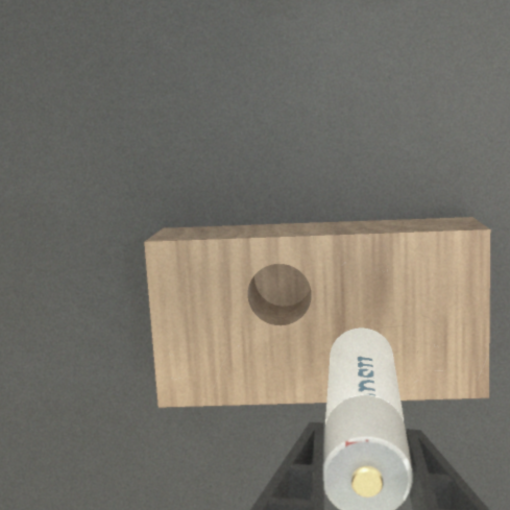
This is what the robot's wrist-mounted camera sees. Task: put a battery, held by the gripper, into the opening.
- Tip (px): [361, 357]
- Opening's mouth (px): [279, 294]
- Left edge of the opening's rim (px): [247, 294]
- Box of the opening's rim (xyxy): [247, 263, 311, 325]
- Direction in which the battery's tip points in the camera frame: [0.06, -0.23, 0.97]
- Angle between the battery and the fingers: 2 deg
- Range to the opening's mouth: 18.1 cm
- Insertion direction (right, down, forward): [0.02, -0.19, 0.98]
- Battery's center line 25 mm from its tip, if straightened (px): [368, 402]
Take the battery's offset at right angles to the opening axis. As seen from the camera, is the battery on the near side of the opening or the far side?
far
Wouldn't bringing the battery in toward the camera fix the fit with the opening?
Yes
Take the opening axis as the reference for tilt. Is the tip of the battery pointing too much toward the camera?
Yes
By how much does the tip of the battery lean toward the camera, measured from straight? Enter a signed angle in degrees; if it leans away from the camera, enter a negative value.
2°
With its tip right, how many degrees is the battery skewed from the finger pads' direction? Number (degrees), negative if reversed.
2
